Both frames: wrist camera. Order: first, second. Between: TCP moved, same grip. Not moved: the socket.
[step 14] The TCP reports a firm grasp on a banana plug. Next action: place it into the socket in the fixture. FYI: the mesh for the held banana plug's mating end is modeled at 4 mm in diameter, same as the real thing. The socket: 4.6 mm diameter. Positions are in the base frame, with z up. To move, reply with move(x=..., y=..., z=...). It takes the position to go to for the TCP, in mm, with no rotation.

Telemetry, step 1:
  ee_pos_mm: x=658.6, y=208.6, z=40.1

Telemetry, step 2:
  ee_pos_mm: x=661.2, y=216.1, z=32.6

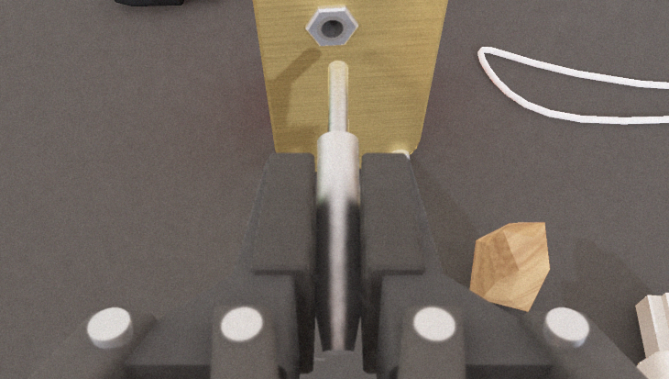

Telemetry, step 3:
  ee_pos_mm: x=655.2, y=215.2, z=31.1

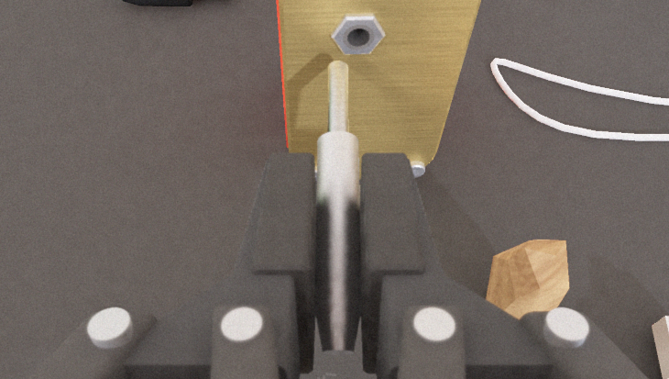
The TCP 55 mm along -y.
move(x=655.2, y=160.2, z=31.1)
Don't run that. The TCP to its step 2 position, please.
move(x=661.2, y=216.1, z=32.6)
